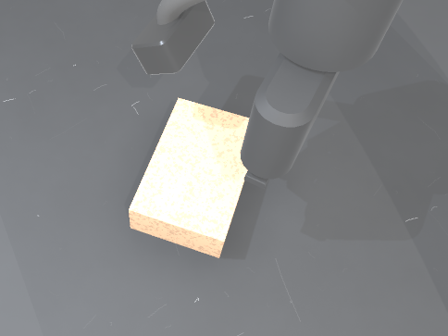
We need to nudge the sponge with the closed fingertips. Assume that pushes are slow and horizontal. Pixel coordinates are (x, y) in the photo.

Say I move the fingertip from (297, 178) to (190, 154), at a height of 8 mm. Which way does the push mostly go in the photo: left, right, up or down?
left

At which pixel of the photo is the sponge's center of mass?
(197, 174)

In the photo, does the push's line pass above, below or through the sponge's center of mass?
Above it

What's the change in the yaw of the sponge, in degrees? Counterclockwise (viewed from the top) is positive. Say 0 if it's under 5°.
22
